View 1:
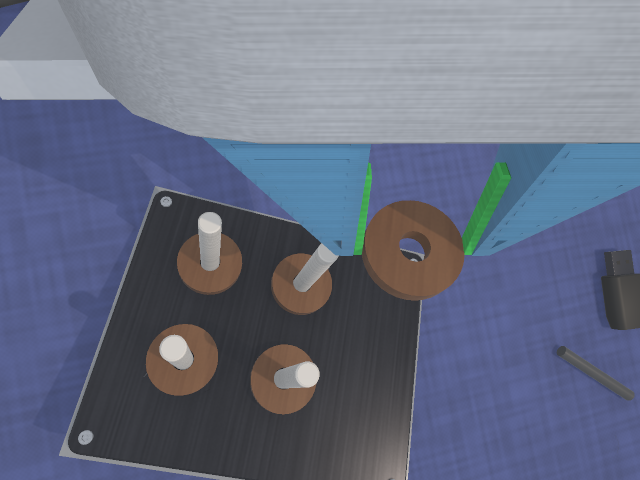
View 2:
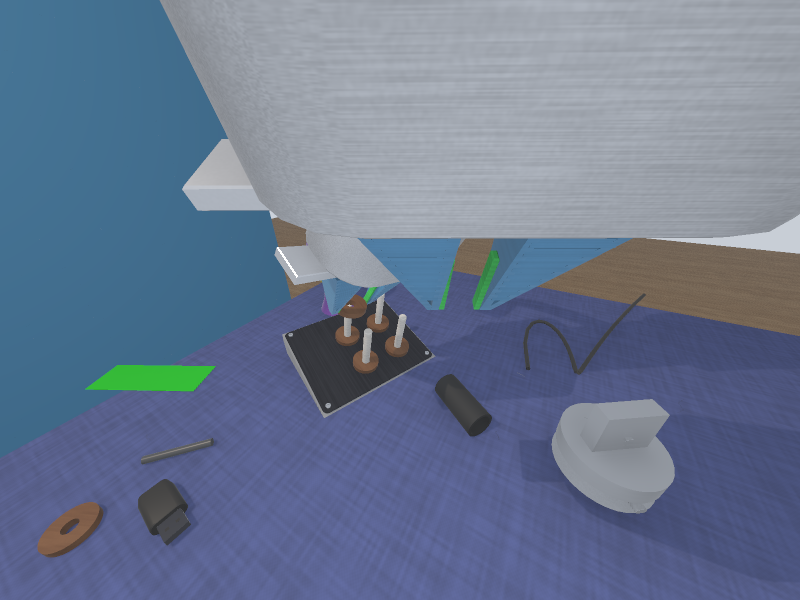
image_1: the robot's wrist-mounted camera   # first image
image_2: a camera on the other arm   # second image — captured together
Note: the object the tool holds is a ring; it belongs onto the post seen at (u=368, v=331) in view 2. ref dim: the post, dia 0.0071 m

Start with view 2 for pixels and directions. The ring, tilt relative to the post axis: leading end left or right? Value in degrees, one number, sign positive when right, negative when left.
-7

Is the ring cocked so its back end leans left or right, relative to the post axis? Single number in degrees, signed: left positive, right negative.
-7

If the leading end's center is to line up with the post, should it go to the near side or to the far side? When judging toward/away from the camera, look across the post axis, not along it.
Far side

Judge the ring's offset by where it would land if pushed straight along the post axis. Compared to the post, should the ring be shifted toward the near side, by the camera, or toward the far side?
Toward the far side, 2 mm.

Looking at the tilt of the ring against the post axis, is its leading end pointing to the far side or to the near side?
Near side

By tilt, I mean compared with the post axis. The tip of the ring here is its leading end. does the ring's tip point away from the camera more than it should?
no

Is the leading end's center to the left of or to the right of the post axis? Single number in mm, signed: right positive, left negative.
-16
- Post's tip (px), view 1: (329, 251)
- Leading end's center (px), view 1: (409, 252)
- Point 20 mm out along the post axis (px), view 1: (347, 229)
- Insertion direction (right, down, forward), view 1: [-0.23, 0.33, 0.92]
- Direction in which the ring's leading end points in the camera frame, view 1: [-0.11, 0.36, 0.93]
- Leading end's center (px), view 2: (350, 307)
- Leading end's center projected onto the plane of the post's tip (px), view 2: (349, 332)
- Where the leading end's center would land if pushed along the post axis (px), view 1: (370, 280)
